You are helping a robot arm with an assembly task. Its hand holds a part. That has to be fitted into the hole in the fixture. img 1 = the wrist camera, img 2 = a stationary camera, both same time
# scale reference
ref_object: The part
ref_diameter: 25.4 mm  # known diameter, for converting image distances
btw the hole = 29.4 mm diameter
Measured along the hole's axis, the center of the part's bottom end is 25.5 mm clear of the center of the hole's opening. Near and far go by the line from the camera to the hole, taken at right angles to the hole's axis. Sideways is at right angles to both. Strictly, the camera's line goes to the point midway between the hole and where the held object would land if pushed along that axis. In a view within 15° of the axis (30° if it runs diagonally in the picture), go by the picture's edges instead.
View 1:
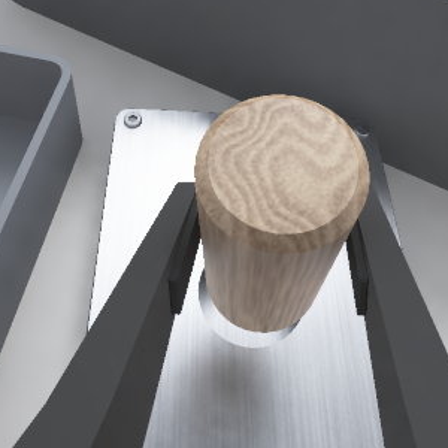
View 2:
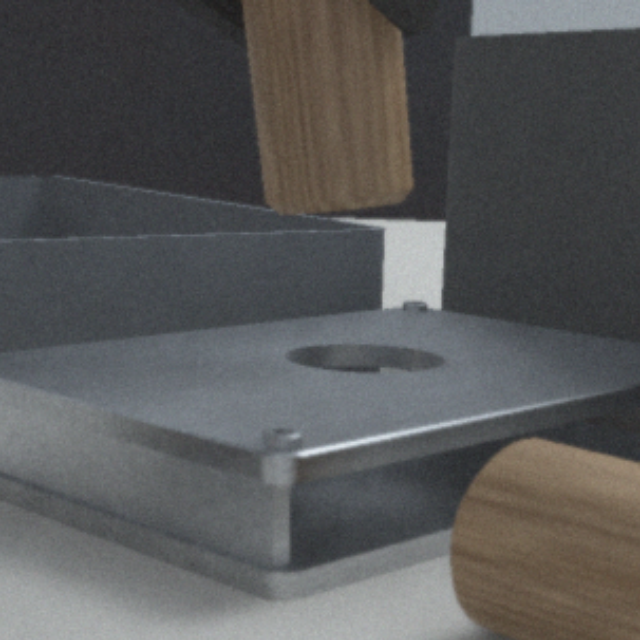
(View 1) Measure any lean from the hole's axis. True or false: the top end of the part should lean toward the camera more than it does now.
False
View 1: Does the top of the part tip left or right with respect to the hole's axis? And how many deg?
Left, 3.9°
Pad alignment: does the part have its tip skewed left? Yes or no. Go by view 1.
Yes
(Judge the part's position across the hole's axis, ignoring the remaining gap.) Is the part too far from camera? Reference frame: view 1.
No
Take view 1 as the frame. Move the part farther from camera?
Yes
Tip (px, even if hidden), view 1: (262, 274)
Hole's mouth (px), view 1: (253, 289)
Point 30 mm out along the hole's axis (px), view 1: (273, 243)
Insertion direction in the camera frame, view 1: [-0.19, 0.62, 0.76]
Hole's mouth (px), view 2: (365, 357)
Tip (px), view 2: (340, 207)
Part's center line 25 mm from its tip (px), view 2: (324, 45)
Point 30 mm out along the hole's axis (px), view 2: (370, 179)
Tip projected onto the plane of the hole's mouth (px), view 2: (337, 359)
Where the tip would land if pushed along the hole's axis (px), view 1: (247, 309)
